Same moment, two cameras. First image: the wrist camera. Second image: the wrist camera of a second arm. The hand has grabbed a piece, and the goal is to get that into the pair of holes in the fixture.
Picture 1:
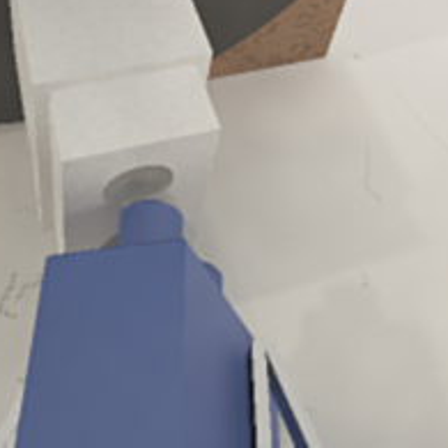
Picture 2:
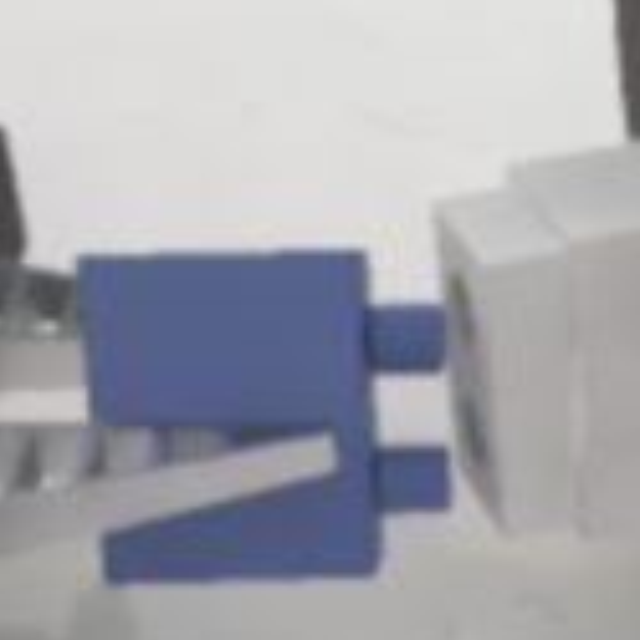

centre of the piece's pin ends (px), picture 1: (173, 244)
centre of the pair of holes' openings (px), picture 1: (135, 215)
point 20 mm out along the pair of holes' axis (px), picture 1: (176, 377)
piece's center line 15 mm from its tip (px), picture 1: (169, 367)
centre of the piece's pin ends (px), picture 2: (447, 409)
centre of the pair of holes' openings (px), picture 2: (468, 373)
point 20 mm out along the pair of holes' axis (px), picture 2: (308, 405)
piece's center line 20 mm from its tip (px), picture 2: (279, 413)
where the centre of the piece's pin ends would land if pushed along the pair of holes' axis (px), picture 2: (481, 402)
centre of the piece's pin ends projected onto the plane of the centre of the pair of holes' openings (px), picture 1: (165, 214)
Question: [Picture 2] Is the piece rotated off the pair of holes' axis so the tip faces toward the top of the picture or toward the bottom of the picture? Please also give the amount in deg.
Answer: 10° down
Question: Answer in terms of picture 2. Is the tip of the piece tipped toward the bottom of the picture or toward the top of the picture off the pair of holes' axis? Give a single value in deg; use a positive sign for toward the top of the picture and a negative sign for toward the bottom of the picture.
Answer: -10
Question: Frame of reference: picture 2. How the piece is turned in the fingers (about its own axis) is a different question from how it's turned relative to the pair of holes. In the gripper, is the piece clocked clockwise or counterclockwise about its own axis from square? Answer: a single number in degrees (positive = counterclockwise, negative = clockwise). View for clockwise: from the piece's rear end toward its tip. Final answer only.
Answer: +24
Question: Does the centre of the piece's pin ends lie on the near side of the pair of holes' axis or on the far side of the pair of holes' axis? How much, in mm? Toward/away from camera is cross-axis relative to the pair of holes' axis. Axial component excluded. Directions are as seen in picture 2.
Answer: 3.0 mm to the near side
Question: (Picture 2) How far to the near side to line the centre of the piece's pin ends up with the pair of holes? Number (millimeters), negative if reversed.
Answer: -3.0
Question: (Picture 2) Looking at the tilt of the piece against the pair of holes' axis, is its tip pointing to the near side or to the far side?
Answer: near side
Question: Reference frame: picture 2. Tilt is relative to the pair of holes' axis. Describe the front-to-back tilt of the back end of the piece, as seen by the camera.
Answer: Leaning away from the camera
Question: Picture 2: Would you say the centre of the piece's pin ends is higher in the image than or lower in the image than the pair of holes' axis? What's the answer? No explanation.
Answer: lower
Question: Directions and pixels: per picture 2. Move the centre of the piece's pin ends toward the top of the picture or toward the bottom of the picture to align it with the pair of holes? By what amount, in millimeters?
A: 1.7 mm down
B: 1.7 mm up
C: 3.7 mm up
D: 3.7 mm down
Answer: C
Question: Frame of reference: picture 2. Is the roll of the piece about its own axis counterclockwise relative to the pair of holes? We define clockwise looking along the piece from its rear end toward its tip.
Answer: yes
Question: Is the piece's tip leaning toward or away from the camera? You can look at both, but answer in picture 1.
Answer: It's leaning away from the camera.
